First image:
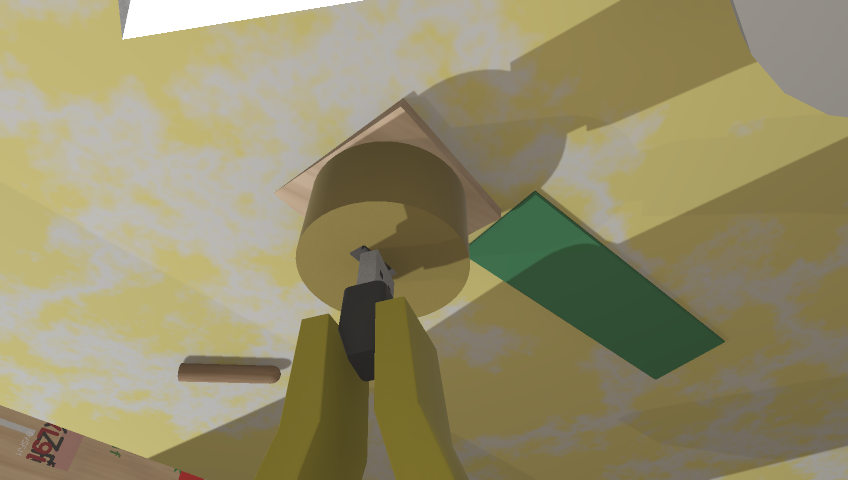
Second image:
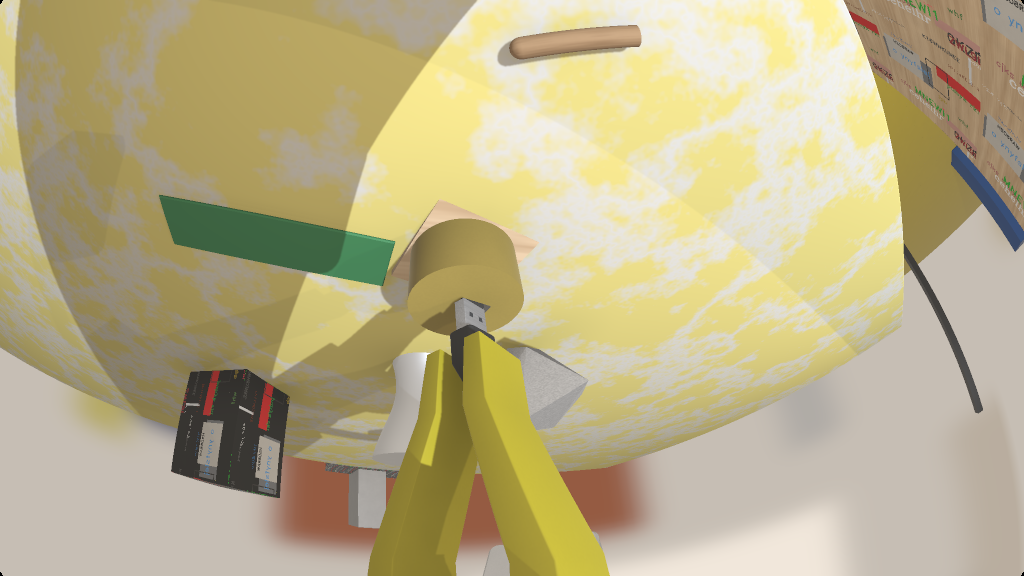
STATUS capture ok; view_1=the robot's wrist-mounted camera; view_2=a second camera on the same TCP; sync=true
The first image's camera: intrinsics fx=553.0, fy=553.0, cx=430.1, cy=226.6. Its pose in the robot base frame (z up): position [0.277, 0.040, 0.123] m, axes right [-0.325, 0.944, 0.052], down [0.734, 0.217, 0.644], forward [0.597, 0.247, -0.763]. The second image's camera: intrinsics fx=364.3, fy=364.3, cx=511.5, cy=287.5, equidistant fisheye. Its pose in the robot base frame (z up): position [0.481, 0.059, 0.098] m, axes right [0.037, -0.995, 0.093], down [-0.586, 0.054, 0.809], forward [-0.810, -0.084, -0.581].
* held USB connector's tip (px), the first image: [377, 268]
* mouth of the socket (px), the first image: [373, 263]
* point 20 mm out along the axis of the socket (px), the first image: [365, 329]
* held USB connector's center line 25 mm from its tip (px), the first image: [370, 349]
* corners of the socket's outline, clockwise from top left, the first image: [348, 253], [364, 244], [397, 273], [382, 281]
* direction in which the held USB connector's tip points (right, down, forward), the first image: [-0.01, -0.62, 0.78]
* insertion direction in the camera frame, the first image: [0.01, -0.68, 0.73]
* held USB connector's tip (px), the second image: [469, 306]
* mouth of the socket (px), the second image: [473, 305]
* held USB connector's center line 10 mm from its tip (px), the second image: [472, 330]
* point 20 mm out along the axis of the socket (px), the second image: [478, 353]
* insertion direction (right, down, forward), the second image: [-0.14, -0.77, 0.63]
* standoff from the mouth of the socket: 0.6 mm
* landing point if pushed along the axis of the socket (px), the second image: [469, 304]
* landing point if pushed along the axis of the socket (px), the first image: [378, 266]
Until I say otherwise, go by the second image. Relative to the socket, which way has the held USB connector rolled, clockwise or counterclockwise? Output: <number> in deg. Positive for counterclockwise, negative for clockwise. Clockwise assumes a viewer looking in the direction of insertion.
-20
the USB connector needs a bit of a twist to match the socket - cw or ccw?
ccw
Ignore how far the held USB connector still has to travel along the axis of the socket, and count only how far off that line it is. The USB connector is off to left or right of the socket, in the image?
Left
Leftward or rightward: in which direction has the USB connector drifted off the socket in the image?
Leftward
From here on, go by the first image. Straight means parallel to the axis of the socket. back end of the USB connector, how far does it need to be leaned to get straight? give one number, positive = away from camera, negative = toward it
+4°
